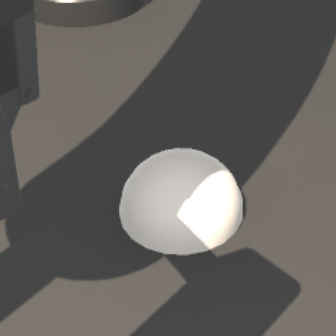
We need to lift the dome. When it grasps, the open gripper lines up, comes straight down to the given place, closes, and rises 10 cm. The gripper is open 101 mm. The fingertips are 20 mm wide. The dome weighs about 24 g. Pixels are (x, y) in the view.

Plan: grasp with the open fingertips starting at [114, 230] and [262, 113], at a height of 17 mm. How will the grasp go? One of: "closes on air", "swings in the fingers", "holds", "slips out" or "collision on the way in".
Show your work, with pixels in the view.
Way in: clear.
The fingers overlap it by 10 mm from their tips.
They meet a corner or a slope.
That's too steep for friction to hold.
Answer: slips out
